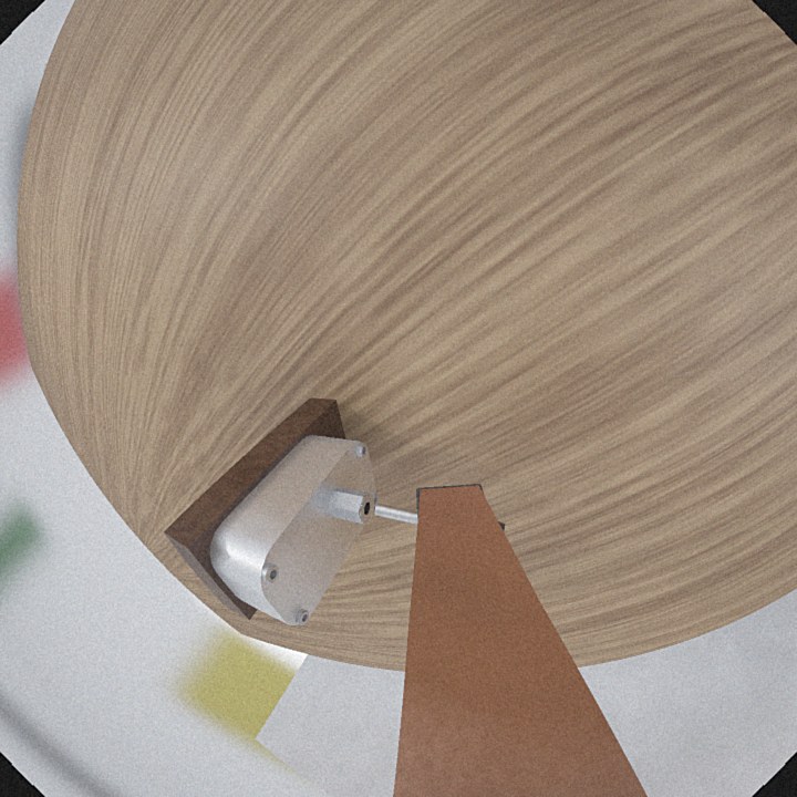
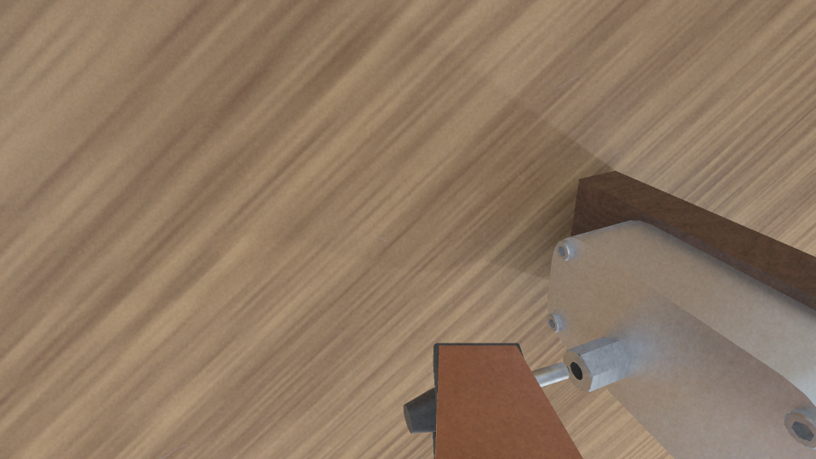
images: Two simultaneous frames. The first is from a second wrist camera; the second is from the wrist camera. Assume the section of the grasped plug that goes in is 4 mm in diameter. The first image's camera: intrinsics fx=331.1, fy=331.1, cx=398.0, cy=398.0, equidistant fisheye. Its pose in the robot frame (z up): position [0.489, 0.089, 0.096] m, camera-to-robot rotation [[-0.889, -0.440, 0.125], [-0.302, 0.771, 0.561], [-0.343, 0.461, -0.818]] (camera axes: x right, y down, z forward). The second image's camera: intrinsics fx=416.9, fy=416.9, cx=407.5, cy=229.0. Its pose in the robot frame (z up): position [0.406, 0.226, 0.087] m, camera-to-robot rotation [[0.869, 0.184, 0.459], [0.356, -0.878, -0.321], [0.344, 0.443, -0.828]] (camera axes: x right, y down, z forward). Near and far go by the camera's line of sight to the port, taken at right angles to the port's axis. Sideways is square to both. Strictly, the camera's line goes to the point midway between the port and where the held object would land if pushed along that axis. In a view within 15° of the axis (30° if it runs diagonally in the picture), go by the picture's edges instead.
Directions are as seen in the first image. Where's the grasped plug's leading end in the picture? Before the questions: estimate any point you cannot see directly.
[375, 508]
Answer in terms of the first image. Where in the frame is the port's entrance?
[367, 508]
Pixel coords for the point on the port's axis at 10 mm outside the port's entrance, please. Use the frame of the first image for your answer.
[395, 514]
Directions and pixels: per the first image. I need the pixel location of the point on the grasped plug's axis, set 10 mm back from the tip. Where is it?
[404, 515]
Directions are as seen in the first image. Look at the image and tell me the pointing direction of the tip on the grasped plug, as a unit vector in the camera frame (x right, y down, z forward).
[-0.94, -0.11, 0.32]
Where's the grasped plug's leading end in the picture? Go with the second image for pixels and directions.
[565, 369]
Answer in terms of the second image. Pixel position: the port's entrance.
[576, 370]
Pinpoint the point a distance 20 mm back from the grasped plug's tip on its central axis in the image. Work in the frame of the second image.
[493, 392]
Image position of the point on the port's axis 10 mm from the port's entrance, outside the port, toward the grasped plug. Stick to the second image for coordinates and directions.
[541, 384]
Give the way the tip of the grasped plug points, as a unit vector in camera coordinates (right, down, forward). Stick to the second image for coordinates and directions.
[0.94, -0.16, 0.29]
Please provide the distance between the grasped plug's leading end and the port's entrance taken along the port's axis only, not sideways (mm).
2.5
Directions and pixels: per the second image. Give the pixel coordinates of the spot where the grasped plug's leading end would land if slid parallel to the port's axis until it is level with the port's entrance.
[574, 366]
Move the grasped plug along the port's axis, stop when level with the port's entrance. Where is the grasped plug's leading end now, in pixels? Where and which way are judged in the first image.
[368, 507]
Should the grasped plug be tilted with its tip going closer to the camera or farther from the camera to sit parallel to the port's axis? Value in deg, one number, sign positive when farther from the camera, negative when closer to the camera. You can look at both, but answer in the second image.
-3.0
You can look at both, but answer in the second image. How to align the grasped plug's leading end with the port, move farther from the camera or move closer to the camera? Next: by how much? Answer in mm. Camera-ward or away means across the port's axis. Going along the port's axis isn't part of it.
0.2 mm closer
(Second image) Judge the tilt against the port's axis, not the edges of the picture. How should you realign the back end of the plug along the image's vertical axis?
Tilt it down
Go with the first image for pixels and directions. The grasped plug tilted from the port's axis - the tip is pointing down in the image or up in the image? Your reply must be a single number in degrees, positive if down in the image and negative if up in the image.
-2.2
